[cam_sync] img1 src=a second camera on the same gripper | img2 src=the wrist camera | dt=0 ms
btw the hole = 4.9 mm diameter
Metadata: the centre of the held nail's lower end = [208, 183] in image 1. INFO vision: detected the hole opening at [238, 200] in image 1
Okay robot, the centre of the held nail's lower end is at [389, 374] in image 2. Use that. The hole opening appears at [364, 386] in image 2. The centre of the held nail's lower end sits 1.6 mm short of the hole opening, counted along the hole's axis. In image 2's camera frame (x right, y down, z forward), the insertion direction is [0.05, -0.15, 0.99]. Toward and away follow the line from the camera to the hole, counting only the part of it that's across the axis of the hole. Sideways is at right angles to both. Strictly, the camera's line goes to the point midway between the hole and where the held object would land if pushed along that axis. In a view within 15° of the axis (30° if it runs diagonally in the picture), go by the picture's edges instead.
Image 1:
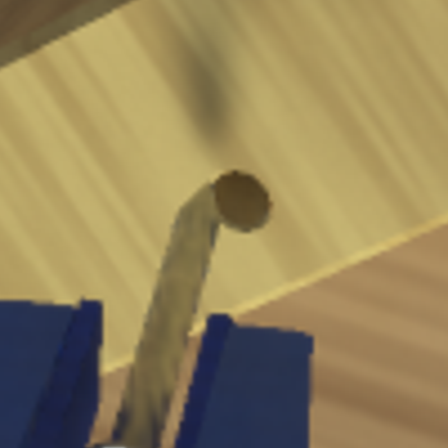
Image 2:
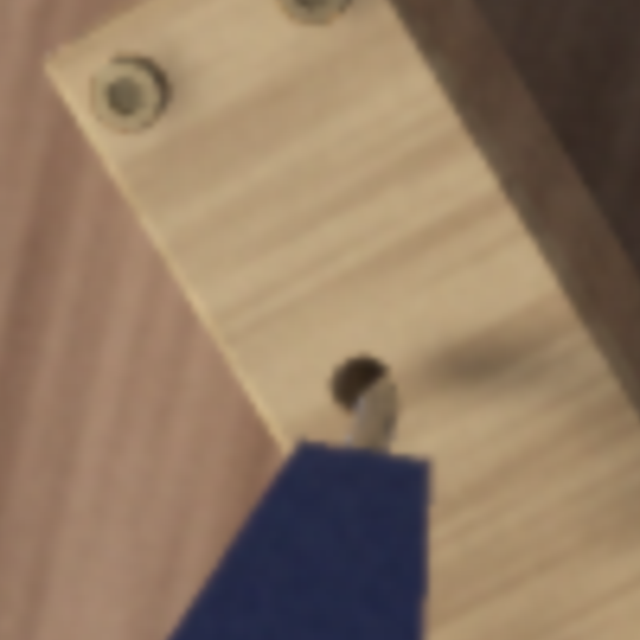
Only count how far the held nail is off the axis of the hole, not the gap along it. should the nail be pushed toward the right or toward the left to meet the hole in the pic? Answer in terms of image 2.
toward the left

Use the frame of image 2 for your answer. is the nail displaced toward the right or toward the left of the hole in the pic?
toward the right

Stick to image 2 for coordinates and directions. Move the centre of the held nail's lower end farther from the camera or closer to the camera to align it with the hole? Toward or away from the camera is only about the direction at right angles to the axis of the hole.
Farther

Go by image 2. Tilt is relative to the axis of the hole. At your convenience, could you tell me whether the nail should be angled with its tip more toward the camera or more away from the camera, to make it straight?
Away

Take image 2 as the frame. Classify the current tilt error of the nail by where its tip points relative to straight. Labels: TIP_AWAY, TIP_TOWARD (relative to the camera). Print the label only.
TIP_TOWARD
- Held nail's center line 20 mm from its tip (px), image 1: [164, 339]
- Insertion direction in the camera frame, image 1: [0.27, -0.33, 0.91]
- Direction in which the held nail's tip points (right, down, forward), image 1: [0.07, -0.35, 0.94]
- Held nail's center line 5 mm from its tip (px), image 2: [378, 408]
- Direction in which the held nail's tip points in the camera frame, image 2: [0.07, -0.35, 0.94]
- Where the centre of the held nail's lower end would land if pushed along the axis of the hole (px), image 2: [392, 367]
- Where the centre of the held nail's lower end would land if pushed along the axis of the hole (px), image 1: [215, 173]
